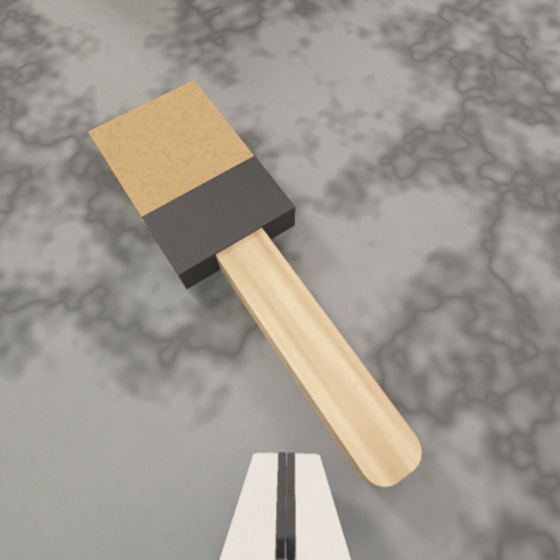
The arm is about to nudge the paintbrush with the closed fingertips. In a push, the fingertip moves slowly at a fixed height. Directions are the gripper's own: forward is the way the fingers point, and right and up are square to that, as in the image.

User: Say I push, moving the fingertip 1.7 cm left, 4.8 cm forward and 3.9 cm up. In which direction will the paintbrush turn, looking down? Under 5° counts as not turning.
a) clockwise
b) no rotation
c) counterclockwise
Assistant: c

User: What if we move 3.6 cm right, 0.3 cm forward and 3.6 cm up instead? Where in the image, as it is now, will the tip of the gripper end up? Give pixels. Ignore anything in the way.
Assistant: [431, 354]
